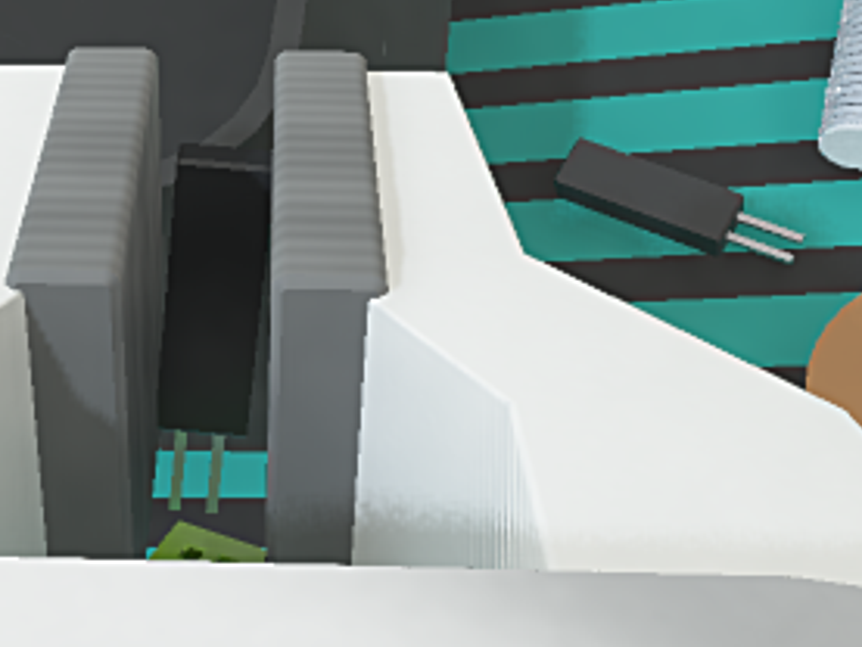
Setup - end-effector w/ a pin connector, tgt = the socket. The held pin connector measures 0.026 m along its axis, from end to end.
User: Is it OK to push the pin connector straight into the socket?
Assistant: Not yet. Tilt the pin connector's back end 9° left and 8° to the near side, pivoting on its tip. Turn it 27° clockwise, as seen from its back end. Move the pin connector 0.7 mm right and 2.8 mm to the near side. Then guide it straight in.
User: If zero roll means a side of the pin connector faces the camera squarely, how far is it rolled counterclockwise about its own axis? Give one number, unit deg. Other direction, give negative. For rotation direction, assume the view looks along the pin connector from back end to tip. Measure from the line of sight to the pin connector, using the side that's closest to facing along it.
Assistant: 0
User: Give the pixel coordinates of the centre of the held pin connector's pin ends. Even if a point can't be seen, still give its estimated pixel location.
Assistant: (193, 508)
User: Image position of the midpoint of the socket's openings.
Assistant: (208, 558)
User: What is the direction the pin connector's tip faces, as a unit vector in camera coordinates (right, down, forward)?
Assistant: [-0.09, 0.92, 0.38]
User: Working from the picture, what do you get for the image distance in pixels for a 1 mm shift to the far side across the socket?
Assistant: 10.3
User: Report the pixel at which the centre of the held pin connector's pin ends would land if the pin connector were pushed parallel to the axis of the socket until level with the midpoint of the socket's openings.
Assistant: (195, 531)
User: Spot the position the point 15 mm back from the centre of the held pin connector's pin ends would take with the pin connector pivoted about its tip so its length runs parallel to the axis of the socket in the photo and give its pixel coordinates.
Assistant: (176, 328)
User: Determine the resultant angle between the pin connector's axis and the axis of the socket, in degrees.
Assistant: 12
